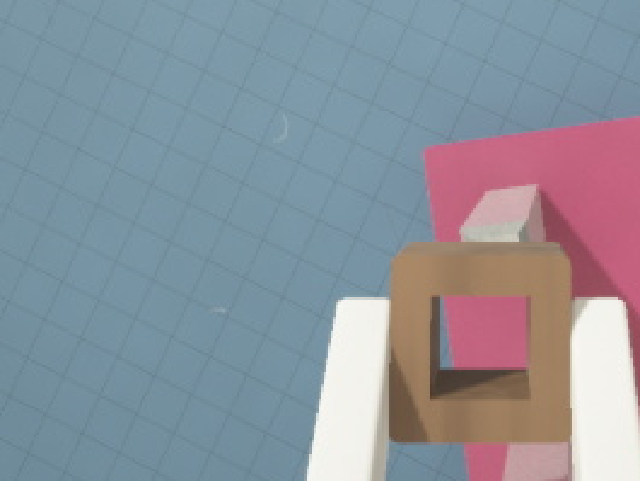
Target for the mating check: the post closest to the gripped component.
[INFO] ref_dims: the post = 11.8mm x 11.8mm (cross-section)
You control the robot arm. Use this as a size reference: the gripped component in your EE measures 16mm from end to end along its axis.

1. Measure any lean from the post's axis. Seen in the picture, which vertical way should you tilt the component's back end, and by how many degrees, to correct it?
Down, 4.4°

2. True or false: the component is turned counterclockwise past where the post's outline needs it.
False

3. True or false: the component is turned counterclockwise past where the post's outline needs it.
False

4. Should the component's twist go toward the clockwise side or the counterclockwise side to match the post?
counterclockwise

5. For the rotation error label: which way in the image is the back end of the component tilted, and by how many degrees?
Right, 4.1°

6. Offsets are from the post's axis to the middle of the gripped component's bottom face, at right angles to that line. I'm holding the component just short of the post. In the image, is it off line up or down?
down

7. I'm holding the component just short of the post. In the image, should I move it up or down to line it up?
up

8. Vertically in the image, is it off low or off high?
Low
